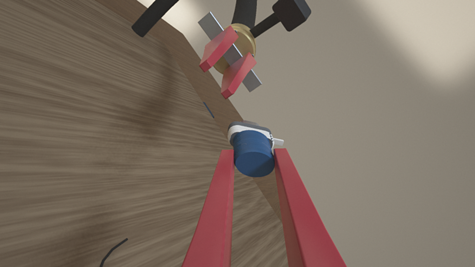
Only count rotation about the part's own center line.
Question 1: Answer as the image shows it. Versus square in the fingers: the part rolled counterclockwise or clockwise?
clockwise
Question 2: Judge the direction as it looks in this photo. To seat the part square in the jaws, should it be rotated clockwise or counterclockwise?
counterclockwise
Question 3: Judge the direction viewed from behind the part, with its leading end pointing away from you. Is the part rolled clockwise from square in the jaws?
yes
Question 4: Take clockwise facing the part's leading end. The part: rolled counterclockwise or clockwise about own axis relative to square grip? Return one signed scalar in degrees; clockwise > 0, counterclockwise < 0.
-16
